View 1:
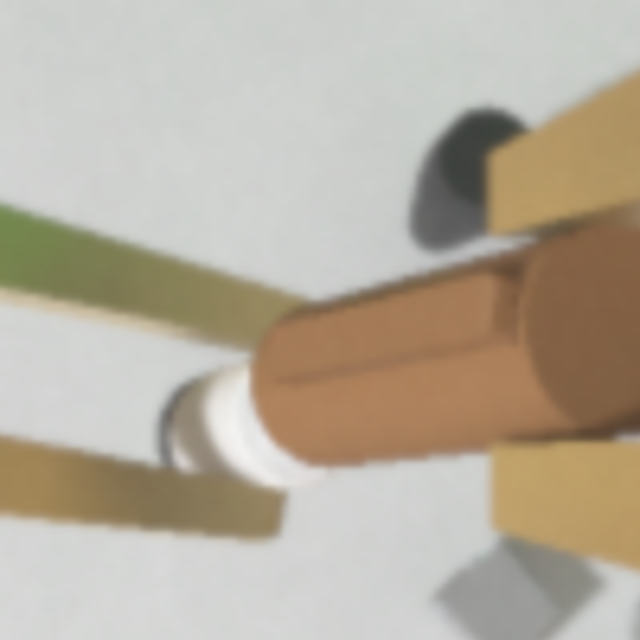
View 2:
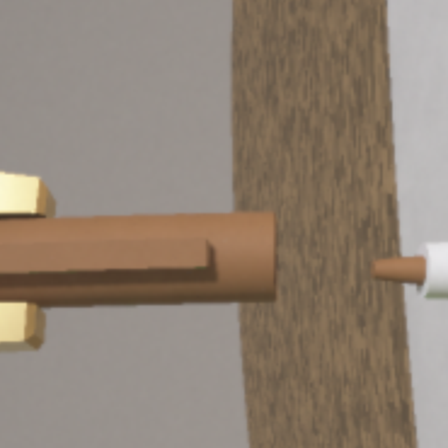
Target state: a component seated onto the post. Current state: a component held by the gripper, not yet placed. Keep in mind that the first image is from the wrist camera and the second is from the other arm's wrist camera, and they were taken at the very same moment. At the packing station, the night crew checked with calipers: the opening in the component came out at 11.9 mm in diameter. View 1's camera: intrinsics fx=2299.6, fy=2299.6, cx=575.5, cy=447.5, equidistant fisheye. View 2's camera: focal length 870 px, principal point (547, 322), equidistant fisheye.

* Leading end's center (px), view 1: (326, 385)
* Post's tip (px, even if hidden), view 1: (360, 402)
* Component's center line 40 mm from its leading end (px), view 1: (557, 342)
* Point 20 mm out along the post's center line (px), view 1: (428, 386)
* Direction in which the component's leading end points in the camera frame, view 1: [-0.48, 0.05, 0.87]
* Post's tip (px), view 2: (373, 269)
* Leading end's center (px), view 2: (276, 256)
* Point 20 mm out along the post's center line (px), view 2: (253, 267)
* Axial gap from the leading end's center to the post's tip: 17.1 mm
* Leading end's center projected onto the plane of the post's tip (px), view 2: (383, 258)
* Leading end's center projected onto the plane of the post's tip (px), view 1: (276, 399)

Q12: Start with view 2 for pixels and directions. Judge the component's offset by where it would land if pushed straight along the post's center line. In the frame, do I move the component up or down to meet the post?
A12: down

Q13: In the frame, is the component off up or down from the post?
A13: up

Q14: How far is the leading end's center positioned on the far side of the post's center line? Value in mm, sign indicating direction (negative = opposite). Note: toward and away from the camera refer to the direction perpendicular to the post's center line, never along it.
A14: -7.7

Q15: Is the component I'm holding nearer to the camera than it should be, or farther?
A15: It's nearer than it should be.

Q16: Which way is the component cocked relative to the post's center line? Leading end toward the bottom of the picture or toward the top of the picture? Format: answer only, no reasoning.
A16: Up

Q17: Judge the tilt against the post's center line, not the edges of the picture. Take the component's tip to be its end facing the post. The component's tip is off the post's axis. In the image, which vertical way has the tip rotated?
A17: Up

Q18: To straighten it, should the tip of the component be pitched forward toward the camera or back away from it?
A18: The tip should be pitched back away from the camera.

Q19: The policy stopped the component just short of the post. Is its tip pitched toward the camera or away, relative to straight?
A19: Its tip is pitched toward the camera.

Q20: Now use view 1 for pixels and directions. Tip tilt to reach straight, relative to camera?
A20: 7° away from the camera.

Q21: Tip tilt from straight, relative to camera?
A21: 7° toward the camera.
